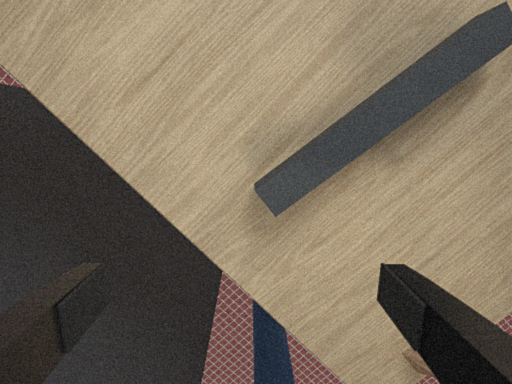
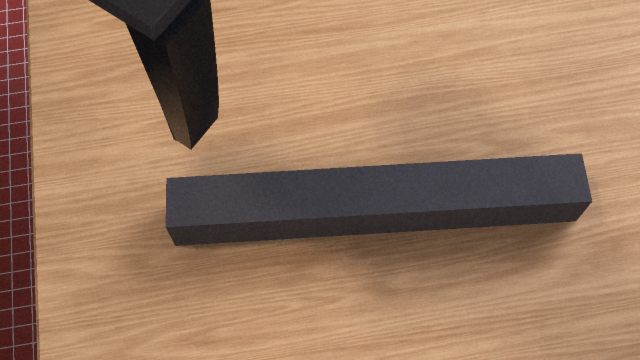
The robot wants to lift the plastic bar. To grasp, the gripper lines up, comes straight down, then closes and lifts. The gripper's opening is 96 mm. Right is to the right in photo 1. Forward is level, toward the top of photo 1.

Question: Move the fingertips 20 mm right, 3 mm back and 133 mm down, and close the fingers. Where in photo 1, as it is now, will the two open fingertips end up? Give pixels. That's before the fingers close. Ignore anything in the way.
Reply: [212, 199] and [331, 200]

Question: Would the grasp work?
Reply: No
